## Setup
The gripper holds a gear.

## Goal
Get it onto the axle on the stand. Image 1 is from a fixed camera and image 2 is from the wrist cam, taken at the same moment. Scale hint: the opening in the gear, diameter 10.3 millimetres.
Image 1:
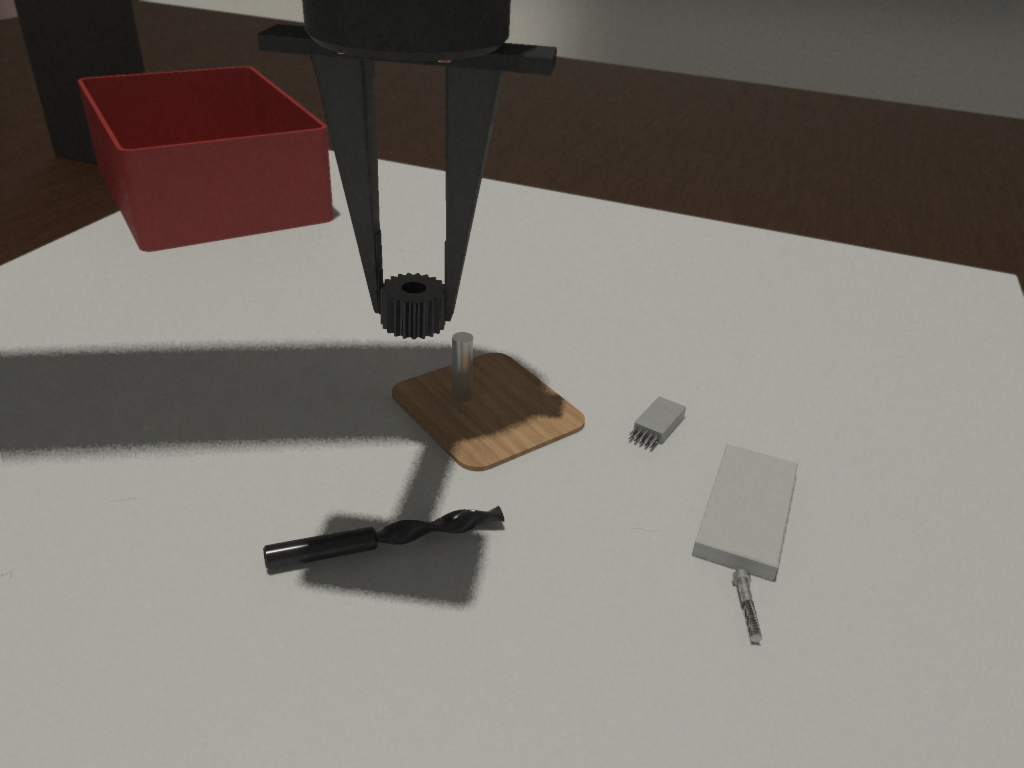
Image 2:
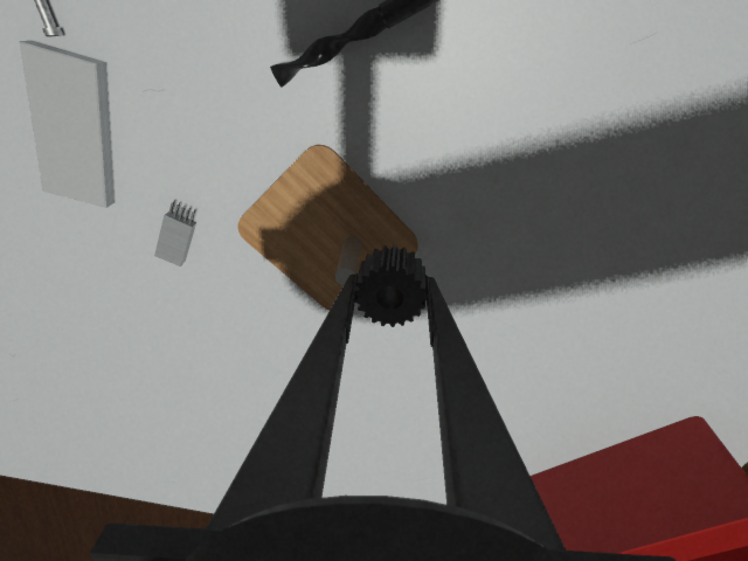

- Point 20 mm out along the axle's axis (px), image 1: (463, 296)
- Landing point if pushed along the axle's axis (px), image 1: (413, 340)
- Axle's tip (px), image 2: (345, 277)
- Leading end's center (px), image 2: (392, 275)
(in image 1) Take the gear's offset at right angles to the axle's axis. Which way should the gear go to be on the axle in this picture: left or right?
right
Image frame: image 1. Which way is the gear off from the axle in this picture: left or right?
left
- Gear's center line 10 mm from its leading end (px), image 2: (391, 288)
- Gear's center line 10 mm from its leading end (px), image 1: (413, 302)
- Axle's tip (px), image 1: (462, 337)
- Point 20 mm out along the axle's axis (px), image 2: (340, 303)
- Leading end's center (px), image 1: (413, 322)
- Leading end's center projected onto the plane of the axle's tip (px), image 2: (392, 264)
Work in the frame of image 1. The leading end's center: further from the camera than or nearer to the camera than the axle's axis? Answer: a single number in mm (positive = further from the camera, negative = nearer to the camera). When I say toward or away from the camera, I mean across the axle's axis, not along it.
-2.8
